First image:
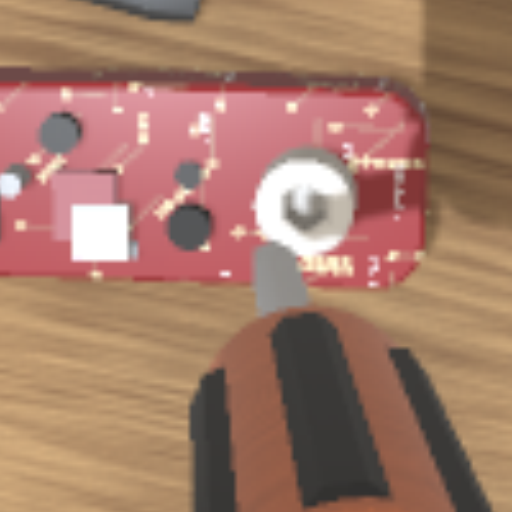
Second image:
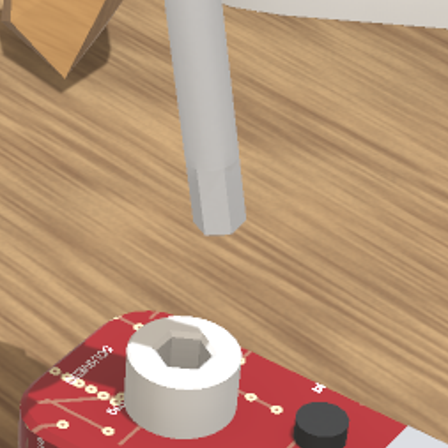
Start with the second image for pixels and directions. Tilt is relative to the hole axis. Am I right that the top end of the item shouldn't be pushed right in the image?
No

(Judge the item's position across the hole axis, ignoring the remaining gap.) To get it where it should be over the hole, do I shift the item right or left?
left

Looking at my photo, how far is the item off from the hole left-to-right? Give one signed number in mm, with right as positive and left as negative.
+3.1 mm
